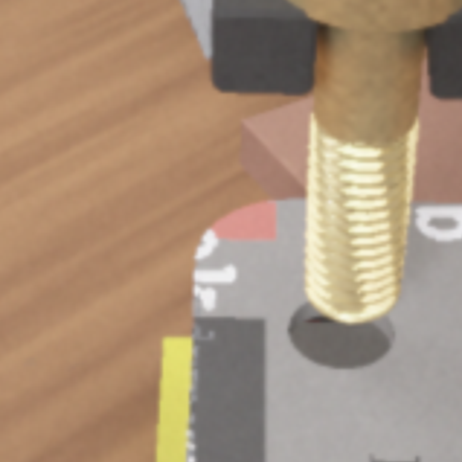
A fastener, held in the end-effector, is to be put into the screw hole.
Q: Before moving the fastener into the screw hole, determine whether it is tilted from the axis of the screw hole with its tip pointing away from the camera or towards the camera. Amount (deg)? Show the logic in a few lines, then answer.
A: If it were straight, the fastener would be seen about 48° from end-on
It's seen about 45° from end-on
Its back end leans 48 - 45 = 3° towards the camera, so its tip points away from the camera
Answer: 3° away
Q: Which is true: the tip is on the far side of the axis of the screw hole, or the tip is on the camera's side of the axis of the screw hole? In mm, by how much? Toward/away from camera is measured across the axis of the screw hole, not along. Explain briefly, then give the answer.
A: Tip at (352, 290), screw hole at (341, 331)
Gap along the axis ≈ 9.2 mm
Pushed straight in, it lands at (346, 354)
Its miss has a component of 22.3 px towards the camera
Scale that way ≈ 6.54 px/mm
Offset = 22.3 / 6.54 = 3.4 mm
Answer: 3.4 mm to the camera's side
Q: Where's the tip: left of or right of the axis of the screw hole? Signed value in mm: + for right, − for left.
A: 0.8
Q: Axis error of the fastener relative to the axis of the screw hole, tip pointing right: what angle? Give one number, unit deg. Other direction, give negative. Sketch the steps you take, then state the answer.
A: Tip at (352, 290)
30 mm back along its center line: (369, 54)
If it were straight, that would be at (375, 45)
The difference has a component of 5.0 px left
At about 11.18 px/mm, that's 5.0 / 11.18 = 0.4 mm
Its back end leans asin(0.4 / 30) = 1° that way, so its tip points right
Answer: 1
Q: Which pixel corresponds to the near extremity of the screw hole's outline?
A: (337, 368)
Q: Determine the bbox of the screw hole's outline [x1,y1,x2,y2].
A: [288, 295, 394, 368]
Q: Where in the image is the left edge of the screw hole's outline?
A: (288, 326)
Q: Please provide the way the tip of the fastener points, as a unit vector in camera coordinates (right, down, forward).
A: [0.00, 0.71, 0.71]
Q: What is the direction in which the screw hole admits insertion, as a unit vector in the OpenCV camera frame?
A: [-0.02, 0.74, 0.67]
